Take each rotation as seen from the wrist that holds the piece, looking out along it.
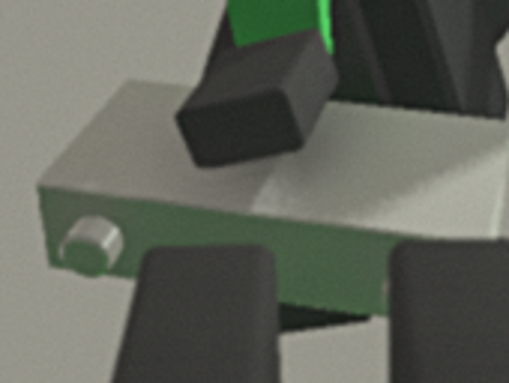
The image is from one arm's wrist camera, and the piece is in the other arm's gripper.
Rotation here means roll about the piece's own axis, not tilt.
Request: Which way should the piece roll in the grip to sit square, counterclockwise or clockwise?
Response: Clockwise

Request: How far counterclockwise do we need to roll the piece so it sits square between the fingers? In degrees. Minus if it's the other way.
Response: -20
